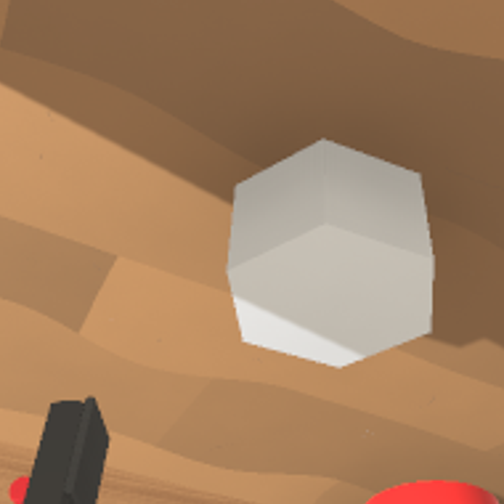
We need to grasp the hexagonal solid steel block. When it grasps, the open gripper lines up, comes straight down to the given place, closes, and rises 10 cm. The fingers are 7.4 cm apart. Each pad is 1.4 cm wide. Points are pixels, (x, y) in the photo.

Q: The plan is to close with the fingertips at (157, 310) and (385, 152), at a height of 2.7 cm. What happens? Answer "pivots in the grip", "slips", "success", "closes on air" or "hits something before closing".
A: slips
